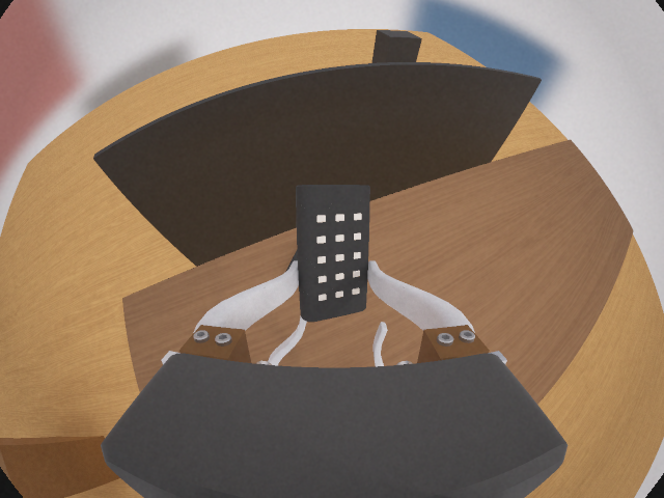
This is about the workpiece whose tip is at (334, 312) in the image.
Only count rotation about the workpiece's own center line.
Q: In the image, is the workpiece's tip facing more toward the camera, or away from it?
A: away
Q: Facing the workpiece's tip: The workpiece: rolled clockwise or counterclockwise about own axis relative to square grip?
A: clockwise
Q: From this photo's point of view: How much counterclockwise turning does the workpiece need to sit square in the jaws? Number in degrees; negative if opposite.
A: -23.7
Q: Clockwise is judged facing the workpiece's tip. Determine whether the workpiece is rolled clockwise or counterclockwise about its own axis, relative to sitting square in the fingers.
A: clockwise
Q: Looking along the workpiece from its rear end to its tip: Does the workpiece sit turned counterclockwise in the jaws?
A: yes
